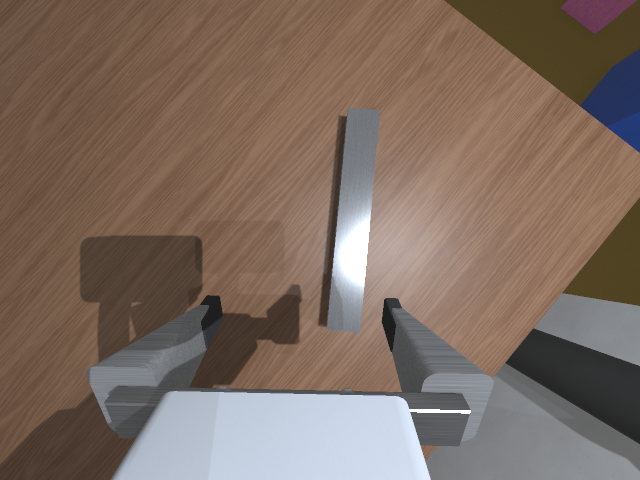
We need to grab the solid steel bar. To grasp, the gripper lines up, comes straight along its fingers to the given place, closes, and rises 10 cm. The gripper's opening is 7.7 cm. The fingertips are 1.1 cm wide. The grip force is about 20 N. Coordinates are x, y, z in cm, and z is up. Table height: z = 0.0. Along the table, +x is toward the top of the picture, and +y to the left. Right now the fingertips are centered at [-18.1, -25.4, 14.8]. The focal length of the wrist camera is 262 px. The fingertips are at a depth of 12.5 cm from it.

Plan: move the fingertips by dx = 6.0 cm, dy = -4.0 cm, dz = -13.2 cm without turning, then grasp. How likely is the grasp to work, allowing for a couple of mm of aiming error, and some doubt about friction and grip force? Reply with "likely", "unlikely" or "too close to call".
likely

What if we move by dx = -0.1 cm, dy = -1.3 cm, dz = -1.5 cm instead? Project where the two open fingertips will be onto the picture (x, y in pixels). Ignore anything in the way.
[257, 303] and [401, 305]

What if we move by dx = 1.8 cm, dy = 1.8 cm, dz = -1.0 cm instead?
[195, 268] and [343, 270]

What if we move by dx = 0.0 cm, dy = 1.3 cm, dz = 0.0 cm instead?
[195, 307] and [355, 310]

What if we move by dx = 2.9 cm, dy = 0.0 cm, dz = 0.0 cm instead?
[223, 247] and [381, 249]

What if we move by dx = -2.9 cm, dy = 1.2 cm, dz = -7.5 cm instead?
[244, 325] and [345, 327]

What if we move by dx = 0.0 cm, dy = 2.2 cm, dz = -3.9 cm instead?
[211, 294] and [333, 296]

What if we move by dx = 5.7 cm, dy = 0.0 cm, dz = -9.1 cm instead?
[265, 216] and [357, 217]

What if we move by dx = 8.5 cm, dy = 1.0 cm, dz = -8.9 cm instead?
[254, 183] and [345, 184]
